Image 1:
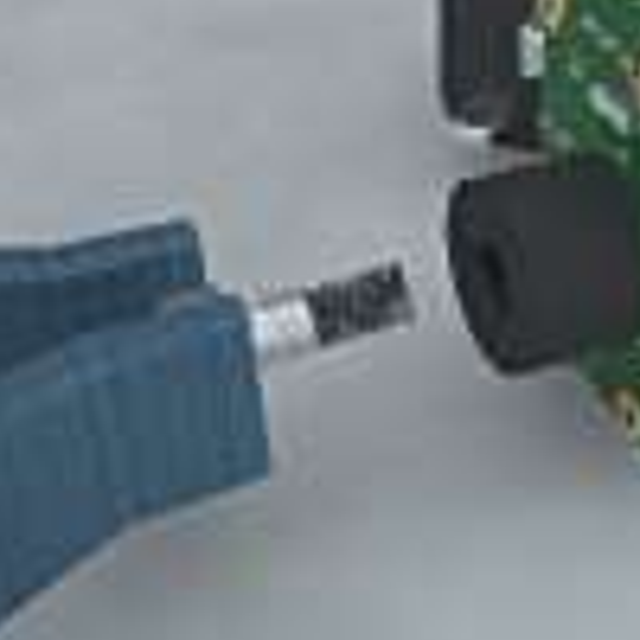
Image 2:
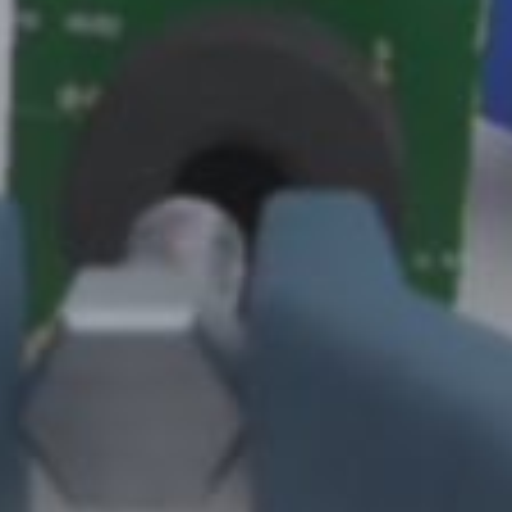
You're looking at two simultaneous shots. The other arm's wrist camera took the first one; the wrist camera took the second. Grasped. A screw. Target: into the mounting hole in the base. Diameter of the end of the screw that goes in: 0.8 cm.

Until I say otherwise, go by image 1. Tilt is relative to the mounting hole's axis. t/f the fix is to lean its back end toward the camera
true
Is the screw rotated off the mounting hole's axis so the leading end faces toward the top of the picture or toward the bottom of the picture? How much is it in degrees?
2° up
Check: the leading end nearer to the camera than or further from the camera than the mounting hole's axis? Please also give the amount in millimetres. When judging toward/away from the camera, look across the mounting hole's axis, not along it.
2 mm further
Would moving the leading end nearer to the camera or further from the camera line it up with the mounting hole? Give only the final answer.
Nearer
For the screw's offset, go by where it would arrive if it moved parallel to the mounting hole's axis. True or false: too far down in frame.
False
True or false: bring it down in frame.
True
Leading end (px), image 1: (404,291)
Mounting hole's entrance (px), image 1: (486,278)
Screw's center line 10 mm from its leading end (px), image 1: (326,314)
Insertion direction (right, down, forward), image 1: [0.88, -0.26, 0.39]
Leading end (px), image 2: (186,253)
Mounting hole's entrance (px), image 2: (230,211)
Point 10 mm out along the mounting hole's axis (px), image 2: (221,249)
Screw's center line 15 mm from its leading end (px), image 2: (161,330)
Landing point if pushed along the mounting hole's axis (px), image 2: (197,216)
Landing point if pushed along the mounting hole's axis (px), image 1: (478,272)
